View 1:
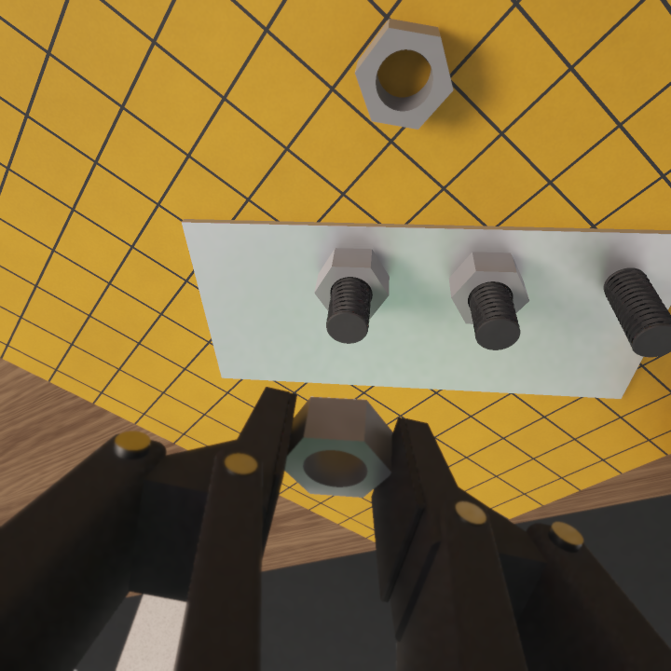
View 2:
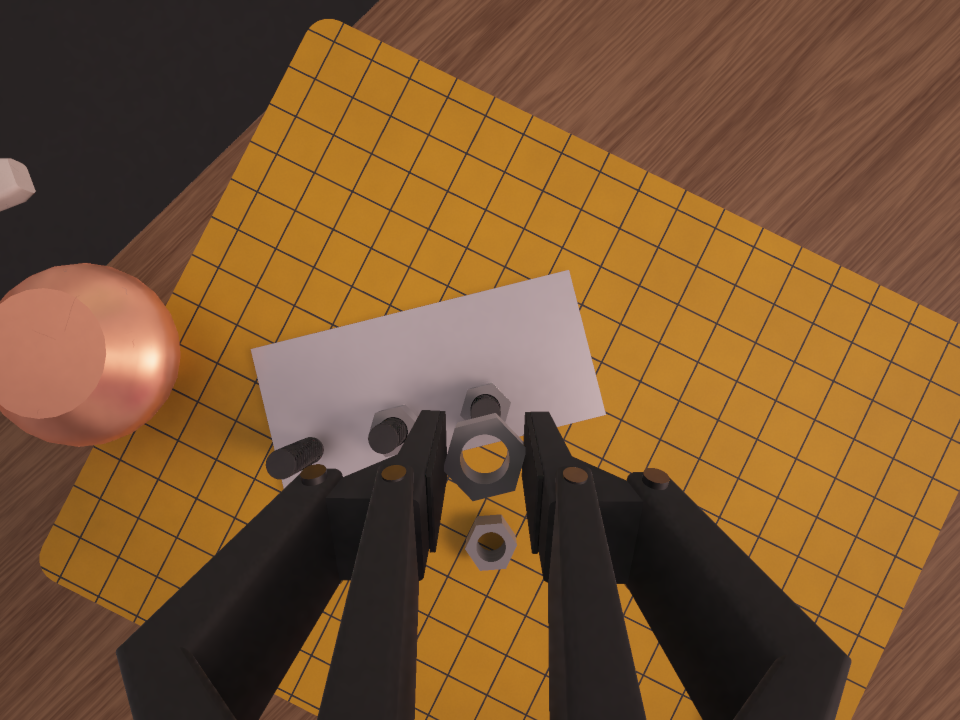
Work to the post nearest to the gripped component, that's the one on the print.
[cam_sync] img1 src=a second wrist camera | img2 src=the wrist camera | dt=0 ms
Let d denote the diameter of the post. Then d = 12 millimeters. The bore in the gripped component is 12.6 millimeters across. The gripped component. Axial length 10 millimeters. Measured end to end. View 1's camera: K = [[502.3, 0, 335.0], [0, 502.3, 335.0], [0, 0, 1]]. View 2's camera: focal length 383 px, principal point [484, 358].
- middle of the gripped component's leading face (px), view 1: [339, 427]
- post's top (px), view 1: [347, 329]
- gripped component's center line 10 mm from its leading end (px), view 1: [335, 468]
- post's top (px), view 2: [485, 413]
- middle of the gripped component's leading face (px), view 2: [484, 450]
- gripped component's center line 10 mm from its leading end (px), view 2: [484, 459]
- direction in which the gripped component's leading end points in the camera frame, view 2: [0.00, 0.02, 1.00]
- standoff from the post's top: 37.9 mm
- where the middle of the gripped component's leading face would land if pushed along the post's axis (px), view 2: [485, 428]
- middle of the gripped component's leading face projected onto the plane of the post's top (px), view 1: [352, 313]
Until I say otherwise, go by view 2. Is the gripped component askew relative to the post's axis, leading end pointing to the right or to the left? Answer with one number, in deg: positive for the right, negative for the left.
0
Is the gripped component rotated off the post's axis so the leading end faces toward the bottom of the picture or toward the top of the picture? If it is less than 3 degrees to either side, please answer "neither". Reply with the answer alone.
neither
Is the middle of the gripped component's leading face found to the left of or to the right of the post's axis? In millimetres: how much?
0.2 mm left
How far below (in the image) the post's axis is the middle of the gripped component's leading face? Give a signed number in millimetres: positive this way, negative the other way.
5.8
